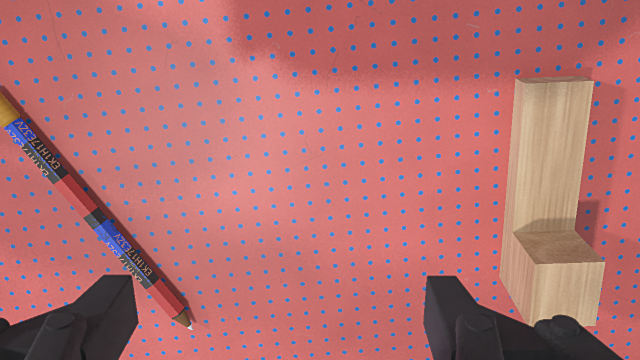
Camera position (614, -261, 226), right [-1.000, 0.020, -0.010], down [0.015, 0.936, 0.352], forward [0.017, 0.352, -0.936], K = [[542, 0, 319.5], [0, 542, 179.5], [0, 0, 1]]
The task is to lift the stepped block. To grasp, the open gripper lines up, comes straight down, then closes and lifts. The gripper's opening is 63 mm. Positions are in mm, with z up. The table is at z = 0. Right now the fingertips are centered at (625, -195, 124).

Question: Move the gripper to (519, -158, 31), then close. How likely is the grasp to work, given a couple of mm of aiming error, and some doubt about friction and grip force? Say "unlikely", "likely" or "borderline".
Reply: likely
